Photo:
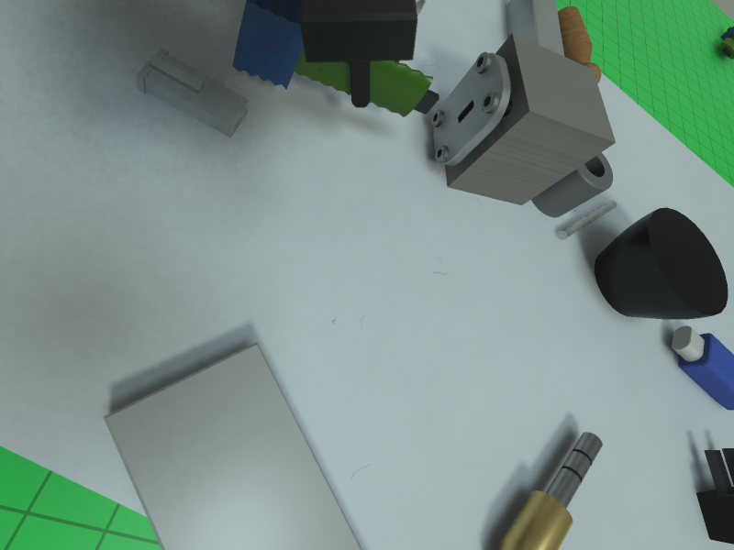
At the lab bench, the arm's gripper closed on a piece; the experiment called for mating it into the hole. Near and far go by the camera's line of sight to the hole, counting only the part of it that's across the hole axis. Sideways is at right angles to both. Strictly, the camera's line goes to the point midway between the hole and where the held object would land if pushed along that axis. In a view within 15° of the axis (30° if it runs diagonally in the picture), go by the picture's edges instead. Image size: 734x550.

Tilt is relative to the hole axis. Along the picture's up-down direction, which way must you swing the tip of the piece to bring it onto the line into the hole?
Upward

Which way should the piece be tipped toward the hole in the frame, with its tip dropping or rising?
rising

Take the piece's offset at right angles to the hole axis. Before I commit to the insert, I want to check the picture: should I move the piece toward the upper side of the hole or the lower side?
Move it toward the upper side in the picture.

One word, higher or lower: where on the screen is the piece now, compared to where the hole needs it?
lower

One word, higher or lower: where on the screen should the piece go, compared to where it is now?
higher

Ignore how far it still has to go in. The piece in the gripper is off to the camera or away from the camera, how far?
To the camera, 2 mm.

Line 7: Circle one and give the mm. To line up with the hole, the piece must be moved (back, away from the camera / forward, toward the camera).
Back, away from the camera, 2 mm

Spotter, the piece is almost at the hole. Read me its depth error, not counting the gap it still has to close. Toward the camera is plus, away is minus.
+2 mm
